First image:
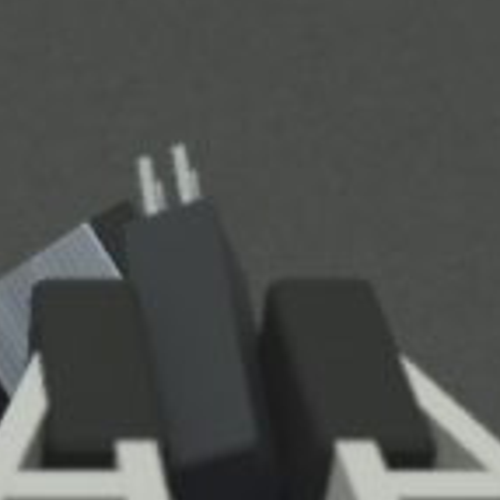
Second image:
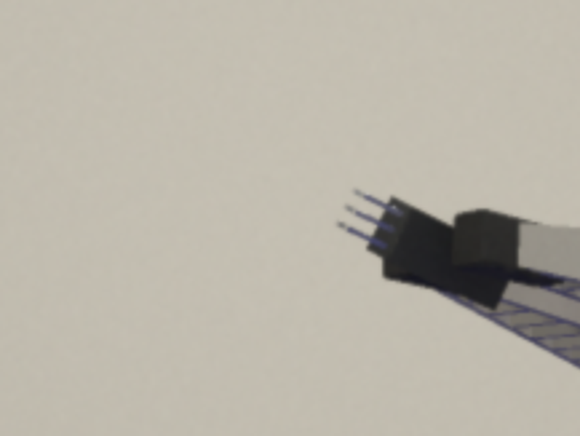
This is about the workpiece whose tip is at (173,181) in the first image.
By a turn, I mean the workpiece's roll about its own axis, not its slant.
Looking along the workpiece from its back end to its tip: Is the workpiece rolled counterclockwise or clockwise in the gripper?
Counterclockwise
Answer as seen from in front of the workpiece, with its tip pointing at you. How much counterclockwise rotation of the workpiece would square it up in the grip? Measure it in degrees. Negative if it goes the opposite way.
25
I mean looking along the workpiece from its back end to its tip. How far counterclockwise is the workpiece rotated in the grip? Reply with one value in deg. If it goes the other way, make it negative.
25
